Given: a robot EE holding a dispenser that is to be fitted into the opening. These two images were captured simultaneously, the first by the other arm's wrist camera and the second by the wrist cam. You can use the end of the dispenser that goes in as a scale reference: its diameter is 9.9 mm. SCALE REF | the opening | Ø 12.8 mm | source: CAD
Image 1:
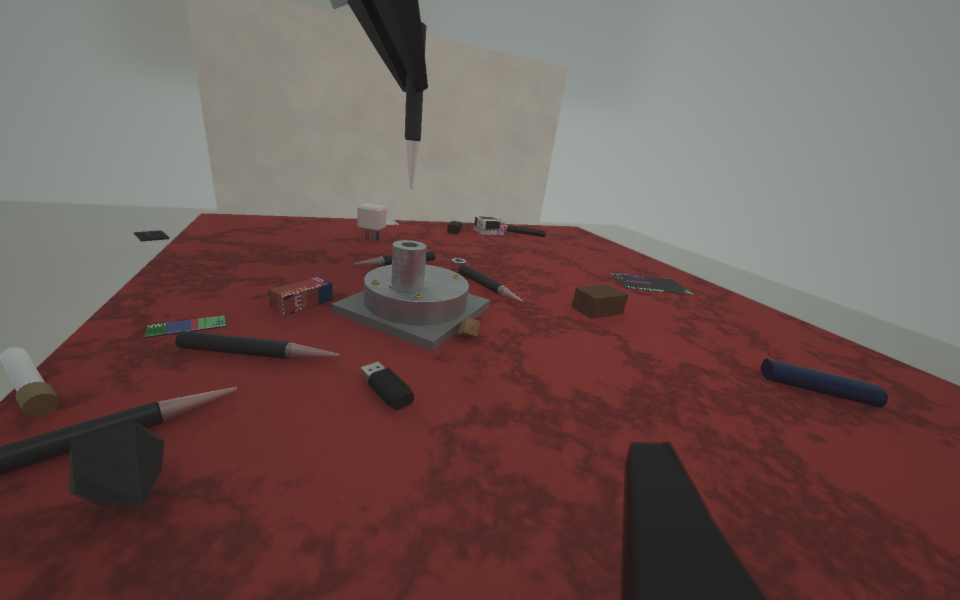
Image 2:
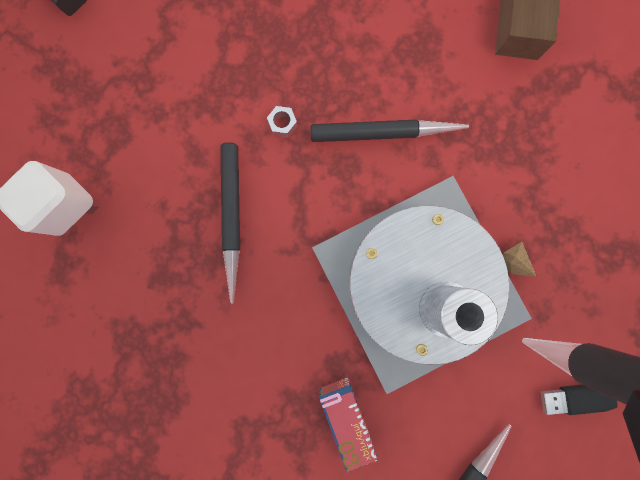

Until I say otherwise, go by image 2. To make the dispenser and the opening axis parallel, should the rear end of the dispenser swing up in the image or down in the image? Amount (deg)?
0°
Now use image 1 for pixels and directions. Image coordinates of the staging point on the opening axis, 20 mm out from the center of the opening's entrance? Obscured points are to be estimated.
(411, 218)
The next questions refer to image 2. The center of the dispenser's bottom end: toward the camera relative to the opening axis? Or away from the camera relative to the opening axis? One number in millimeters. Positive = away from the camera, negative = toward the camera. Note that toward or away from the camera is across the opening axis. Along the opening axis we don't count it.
4
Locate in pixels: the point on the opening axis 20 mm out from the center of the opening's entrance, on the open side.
(488, 322)
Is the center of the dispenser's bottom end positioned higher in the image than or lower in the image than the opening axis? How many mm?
Lower, 2 mm
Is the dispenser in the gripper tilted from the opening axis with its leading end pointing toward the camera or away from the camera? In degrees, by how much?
0°
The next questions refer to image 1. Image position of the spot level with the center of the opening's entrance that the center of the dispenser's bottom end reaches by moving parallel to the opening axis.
(407, 246)
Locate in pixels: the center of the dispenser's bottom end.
(410, 188)
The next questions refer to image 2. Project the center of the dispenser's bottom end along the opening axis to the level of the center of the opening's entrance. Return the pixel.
(476, 323)
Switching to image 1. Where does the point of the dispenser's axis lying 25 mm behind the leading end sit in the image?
(412, 150)
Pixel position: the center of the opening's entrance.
(409, 244)
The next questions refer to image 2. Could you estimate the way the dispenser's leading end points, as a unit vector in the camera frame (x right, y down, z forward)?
[0.02, 0.07, 1.00]
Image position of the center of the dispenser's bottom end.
(525, 340)
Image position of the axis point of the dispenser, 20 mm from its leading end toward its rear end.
(560, 354)
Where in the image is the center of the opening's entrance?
(469, 316)
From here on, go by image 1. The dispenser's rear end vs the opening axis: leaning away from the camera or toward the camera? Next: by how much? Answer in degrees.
0°
